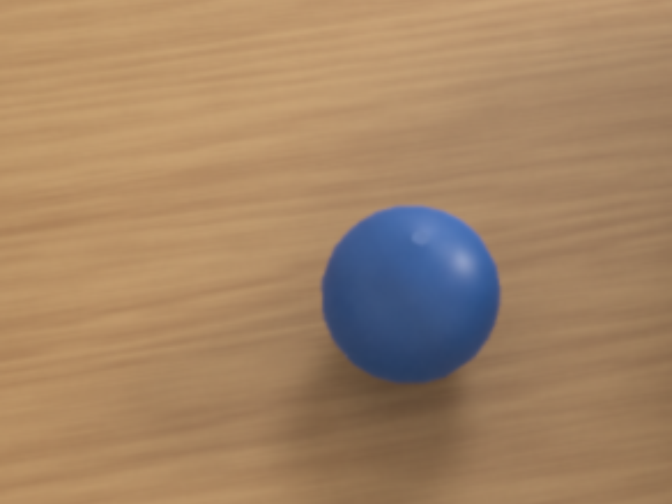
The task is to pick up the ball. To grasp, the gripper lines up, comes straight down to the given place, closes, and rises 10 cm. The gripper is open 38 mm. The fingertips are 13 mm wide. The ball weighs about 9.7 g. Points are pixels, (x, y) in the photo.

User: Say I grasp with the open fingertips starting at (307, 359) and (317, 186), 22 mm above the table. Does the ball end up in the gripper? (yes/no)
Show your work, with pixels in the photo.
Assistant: Way in: clear.
The fingers overlap it by 5 mm from their tips.
They meet a corner or a slope.
That's too steep for friction to hold.
Answer: no
